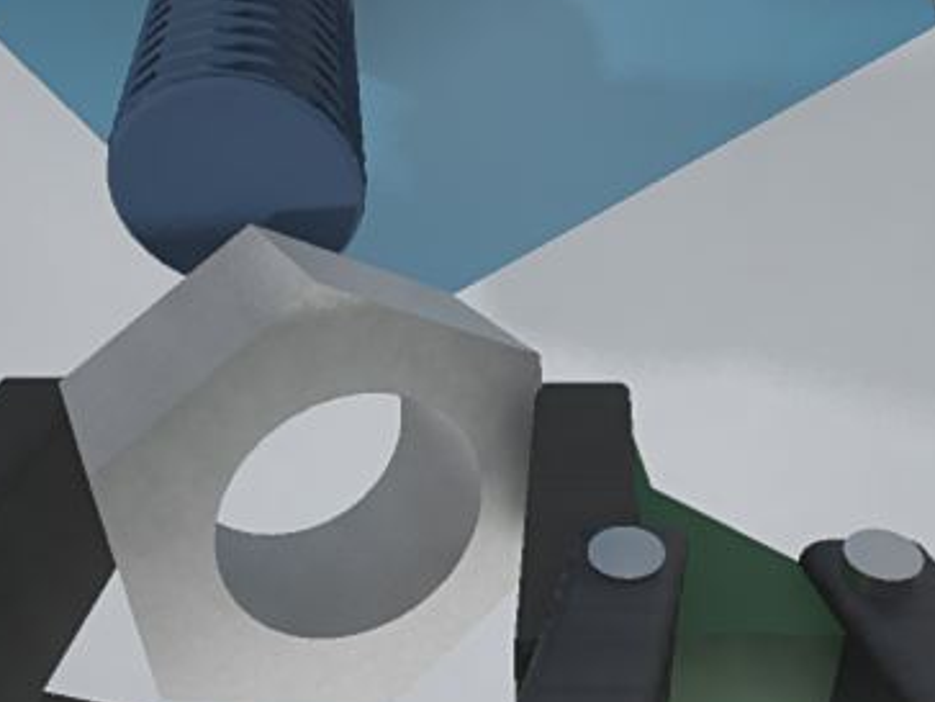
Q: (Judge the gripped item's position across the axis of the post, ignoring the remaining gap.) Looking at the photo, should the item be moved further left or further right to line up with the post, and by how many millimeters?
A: Further left, 4.9 mm
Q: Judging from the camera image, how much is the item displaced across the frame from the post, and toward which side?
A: 4.9 mm toward the right
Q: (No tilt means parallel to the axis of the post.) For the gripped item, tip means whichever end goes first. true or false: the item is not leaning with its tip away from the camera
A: false
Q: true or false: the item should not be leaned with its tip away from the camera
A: true
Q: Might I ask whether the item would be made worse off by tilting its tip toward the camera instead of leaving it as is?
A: No
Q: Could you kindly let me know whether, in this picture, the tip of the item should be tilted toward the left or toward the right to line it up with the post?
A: The tip should be tilted toward the right.
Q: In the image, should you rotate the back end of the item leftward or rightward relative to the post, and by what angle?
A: Leftward, 16°
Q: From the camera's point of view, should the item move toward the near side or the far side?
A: Toward the near side.
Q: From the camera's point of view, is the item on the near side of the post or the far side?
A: The far side.
